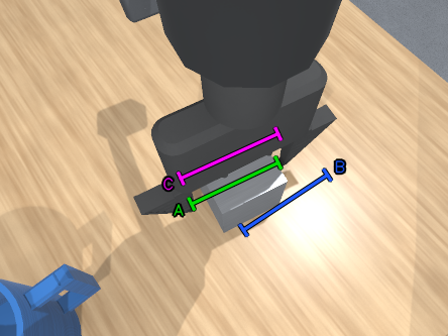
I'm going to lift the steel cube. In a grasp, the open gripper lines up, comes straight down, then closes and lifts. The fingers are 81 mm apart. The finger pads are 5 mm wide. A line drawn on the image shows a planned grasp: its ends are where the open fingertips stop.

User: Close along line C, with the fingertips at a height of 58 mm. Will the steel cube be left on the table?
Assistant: Yes
